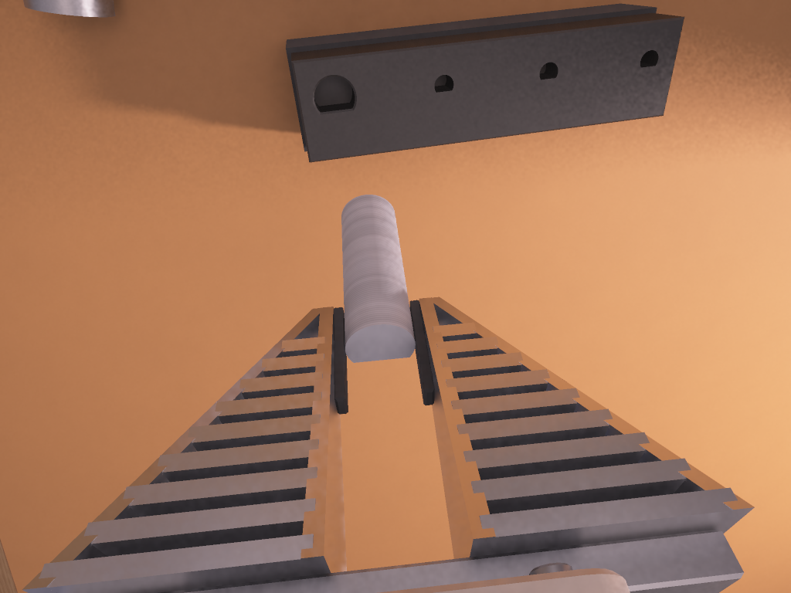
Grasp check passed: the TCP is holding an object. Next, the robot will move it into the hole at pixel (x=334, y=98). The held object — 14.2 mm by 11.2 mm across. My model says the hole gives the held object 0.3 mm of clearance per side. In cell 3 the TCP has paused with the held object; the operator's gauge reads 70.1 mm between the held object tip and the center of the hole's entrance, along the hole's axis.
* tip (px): [368, 217]
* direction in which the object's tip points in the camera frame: [-0.09, -0.71, 0.70]
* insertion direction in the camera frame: [-0.17, -0.54, 0.82]
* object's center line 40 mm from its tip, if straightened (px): [393, 300]
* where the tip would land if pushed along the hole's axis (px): [345, 141]
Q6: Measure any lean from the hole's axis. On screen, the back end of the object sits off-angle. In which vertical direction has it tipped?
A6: Down
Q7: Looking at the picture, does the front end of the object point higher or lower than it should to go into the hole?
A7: higher
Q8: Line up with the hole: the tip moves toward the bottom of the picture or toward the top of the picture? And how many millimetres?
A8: up, 15.7 mm
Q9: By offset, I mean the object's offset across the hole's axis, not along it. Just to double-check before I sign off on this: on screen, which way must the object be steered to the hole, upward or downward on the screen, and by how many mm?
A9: Upward, 15.7 mm
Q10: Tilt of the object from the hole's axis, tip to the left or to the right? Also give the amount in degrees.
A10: right, 4 degrees
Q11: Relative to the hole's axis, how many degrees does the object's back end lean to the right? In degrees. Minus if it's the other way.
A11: -4
